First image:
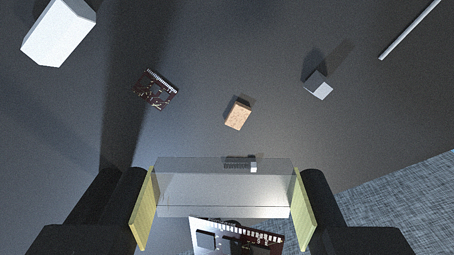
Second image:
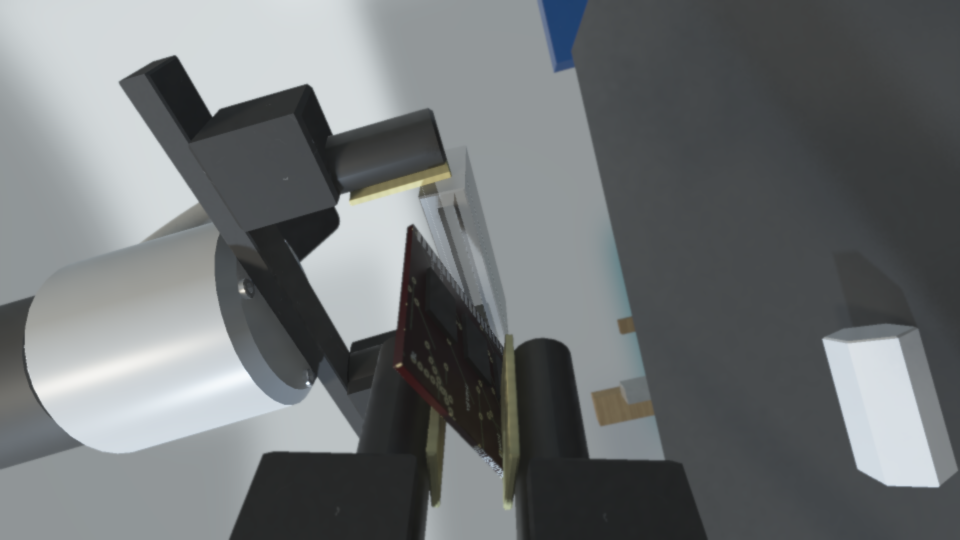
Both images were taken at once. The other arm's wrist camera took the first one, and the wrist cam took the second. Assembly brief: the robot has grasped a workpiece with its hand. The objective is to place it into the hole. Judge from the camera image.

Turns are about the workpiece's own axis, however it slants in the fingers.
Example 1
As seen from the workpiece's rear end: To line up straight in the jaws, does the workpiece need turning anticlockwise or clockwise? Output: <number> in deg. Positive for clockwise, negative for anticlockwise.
30
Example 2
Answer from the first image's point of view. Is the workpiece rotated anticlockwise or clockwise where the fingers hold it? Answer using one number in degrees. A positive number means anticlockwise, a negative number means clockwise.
-30
